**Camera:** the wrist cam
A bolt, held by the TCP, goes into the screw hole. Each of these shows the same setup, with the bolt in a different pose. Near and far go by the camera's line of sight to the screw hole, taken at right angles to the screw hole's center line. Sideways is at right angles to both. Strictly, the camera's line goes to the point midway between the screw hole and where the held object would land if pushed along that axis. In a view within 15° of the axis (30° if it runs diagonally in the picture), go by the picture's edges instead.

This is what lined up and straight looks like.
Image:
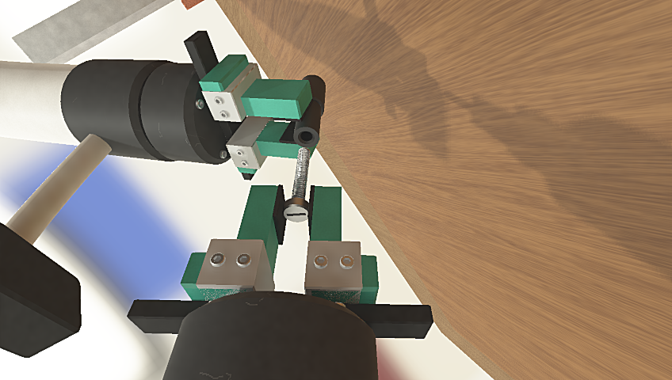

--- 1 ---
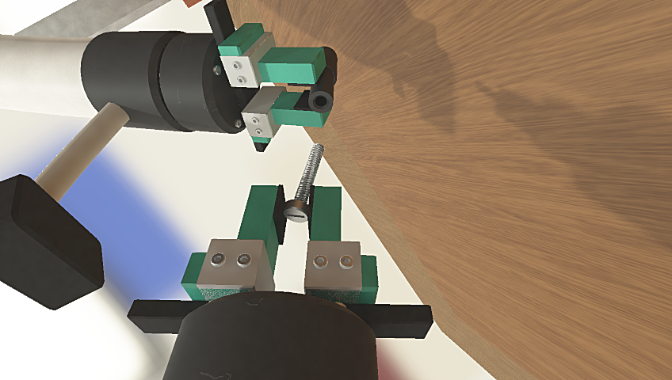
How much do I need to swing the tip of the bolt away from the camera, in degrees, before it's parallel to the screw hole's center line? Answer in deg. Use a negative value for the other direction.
+7.9
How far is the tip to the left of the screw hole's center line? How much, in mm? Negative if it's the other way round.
-1

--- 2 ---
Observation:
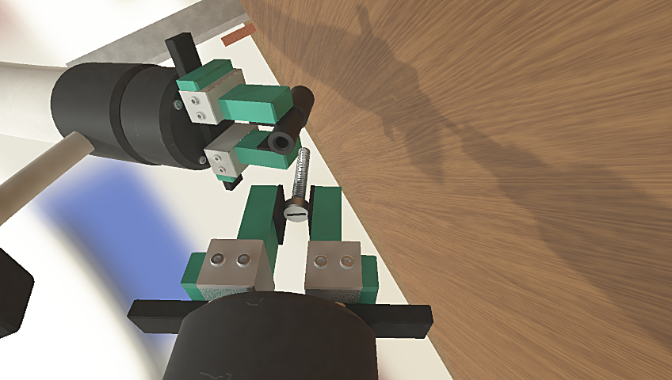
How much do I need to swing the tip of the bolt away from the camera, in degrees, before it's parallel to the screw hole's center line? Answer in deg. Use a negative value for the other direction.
+3.7
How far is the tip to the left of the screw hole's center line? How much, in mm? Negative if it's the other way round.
-12
